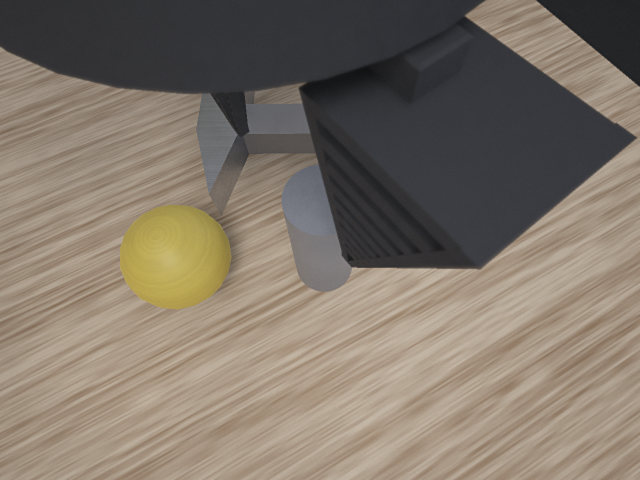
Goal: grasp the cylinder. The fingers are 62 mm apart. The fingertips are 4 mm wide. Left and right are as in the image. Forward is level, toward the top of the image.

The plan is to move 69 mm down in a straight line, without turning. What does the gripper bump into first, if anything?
Nothing
